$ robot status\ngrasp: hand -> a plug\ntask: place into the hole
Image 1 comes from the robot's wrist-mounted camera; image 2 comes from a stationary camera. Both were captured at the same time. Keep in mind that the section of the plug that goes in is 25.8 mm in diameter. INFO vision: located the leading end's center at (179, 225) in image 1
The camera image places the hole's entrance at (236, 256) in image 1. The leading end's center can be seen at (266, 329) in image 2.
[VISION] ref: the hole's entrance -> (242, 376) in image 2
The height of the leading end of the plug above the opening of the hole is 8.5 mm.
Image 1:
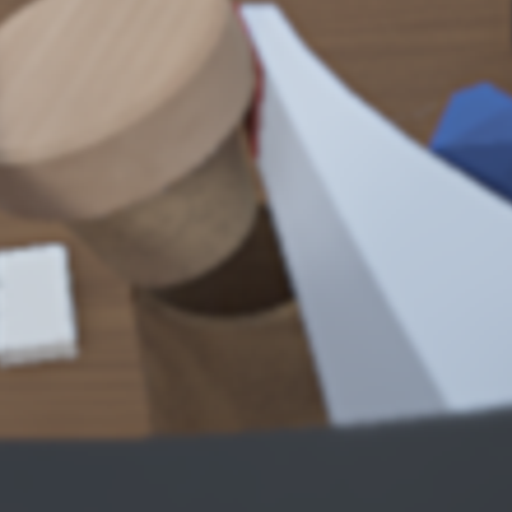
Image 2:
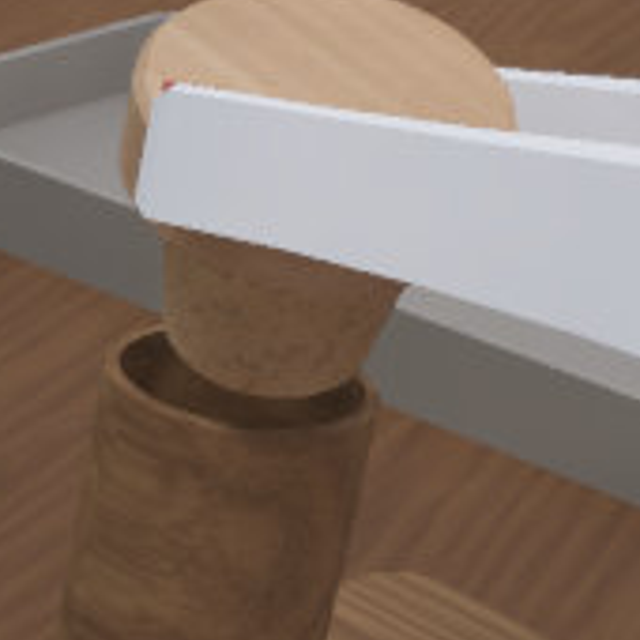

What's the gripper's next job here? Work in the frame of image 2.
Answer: Swing the plug's upper end 18 degrees away from the camera, pivoting on its leading end. Move the plug 0.002 m left and 0.007 m away from the camera. Then guide it straight in.
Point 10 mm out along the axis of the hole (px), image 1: (230, 195)
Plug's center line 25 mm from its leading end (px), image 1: (95, 79)
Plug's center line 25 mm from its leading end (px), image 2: (316, 129)
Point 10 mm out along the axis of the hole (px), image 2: (259, 287)
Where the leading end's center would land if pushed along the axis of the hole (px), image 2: (251, 405)
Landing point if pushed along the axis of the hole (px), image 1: (185, 276)

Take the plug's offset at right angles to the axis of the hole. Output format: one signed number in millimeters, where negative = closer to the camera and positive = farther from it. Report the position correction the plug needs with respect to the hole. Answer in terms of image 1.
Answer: 3

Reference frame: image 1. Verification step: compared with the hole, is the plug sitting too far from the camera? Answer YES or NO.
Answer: NO
